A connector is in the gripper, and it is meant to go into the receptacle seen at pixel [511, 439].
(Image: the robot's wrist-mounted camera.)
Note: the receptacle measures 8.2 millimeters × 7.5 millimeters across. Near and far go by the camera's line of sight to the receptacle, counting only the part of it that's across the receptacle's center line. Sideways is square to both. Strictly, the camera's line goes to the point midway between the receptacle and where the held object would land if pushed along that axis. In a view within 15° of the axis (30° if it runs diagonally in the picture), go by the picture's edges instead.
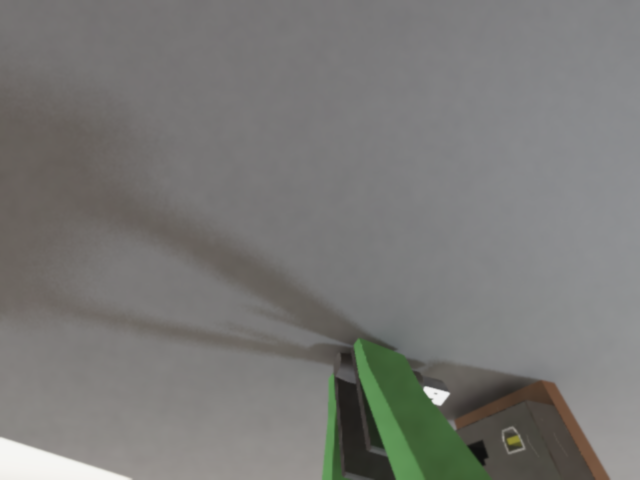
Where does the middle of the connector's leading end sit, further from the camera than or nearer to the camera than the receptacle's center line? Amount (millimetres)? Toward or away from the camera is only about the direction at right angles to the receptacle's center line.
Further, 0.5 mm

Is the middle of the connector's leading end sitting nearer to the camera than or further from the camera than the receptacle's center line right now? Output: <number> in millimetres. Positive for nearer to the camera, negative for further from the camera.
-0.5

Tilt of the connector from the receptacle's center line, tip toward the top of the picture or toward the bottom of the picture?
Down

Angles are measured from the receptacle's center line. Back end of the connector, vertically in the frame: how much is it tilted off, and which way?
3.6°, up

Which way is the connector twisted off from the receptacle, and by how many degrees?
Counterclockwise, 16.5°

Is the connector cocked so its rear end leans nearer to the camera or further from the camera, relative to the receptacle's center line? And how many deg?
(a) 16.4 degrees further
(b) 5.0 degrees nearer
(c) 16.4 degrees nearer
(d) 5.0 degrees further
d

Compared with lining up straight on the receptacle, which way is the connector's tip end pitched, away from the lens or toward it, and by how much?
Toward the lens, 5.0°

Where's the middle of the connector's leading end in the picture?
(442,391)

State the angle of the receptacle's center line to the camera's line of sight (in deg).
41.2 degrees

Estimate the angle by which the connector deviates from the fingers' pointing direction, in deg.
92.4 degrees

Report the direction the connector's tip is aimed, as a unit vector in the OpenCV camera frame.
[0.95, 0.30, 0.12]

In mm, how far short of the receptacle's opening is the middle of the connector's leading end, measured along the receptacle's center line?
36.2 mm

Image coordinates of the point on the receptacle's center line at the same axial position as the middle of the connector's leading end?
(444,429)

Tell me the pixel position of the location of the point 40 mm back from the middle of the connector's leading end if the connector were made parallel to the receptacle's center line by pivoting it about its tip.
(361,376)

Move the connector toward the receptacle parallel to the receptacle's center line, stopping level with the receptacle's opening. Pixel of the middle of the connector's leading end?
(506,404)
